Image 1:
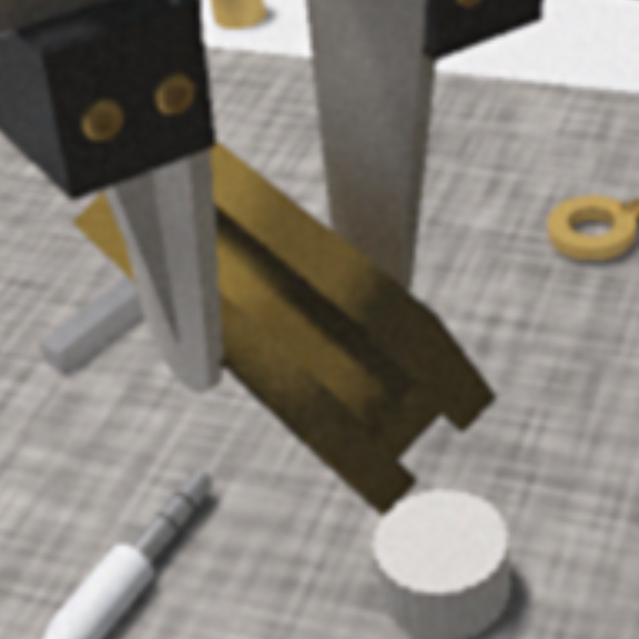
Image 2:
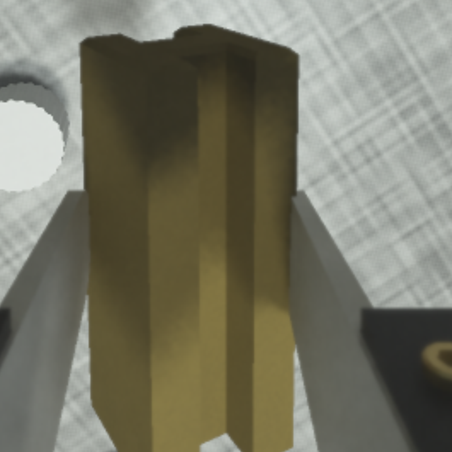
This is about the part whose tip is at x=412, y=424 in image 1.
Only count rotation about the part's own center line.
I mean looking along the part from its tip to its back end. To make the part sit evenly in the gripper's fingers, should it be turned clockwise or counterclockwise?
clockwise
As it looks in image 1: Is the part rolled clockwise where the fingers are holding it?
no
